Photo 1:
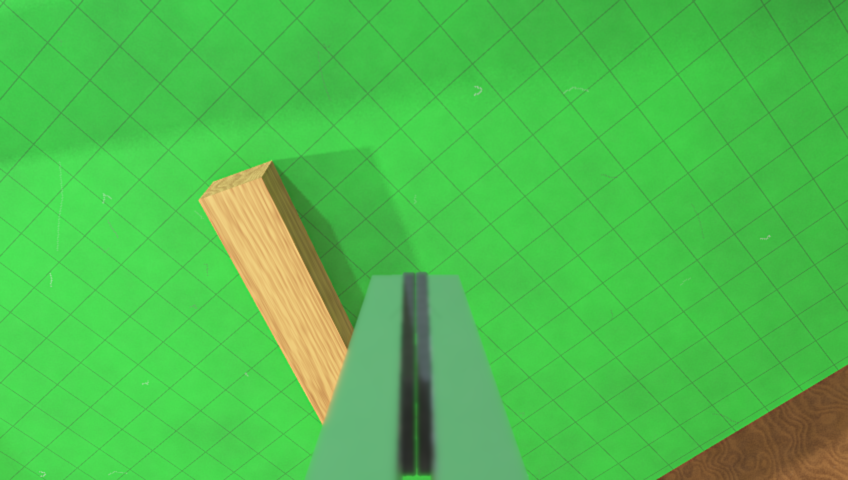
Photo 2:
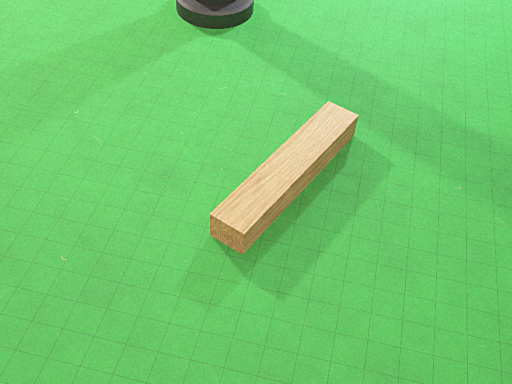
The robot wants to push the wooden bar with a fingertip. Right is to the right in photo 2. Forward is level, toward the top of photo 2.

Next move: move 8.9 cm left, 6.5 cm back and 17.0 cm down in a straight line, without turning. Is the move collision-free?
Yes
